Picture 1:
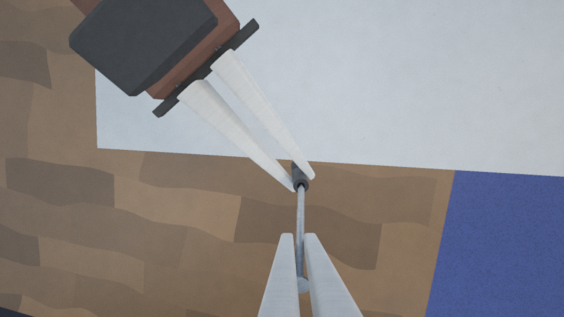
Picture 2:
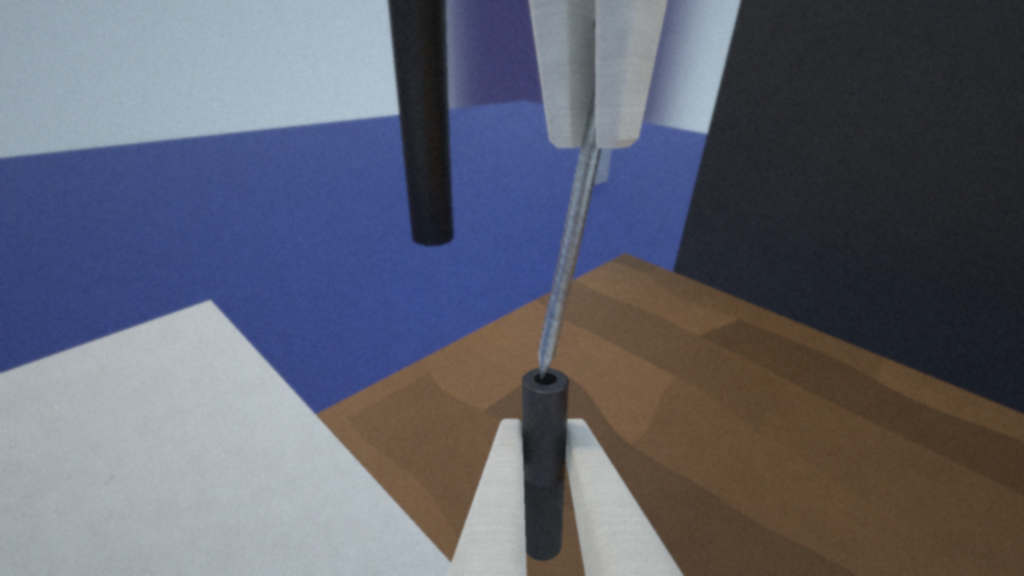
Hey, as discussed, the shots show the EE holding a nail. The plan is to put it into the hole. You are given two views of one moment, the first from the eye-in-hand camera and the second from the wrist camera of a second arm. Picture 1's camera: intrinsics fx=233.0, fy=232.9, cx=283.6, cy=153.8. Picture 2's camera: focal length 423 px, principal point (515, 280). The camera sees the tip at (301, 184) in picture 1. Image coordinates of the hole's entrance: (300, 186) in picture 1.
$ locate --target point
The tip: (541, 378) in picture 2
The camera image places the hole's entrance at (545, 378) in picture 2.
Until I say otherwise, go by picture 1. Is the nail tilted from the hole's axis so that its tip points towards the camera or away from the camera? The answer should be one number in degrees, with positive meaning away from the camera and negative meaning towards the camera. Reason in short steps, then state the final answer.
If it were straight, the nail would be seen about 21° from end-on
It's seen about 31° from end-on
Its rear end leans 31 - 21 = 10° away from the camera, so its tip points towards the camera
=> -10
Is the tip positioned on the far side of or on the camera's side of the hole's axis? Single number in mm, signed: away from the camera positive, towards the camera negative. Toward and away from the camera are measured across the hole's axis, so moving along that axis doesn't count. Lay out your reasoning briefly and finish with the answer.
Picture 1: tip at (301, 184), hole at (300, 186)
Picture 2: tip at (541, 378), hole at (545, 378)
Let g be the gap along the axis, d the offset away from picture 1's camera, and s the offset to the right in picture 1
s ≈ 0.5 mm
In picture 1 it looks -0.9 mm out along the axis: 0.36 g + 0.93 d = -0.9
In picture 2 it looks 0.1 mm out along the axis: 0.85 g + 0.48 d + 0.2 s = 0.1
Solving: g = 0.7 mm, d = -1.2 mm
=> -1.2
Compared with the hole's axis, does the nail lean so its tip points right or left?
Right
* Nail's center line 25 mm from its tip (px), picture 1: (300, 206)
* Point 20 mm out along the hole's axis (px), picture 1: (303, 197)
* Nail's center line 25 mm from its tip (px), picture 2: (562, 279)
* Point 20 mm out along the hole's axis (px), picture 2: (547, 302)
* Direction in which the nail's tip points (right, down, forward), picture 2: [-0.18, 0.96, 0.22]
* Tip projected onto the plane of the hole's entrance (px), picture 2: (541, 380)
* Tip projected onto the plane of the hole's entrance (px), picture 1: (301, 184)
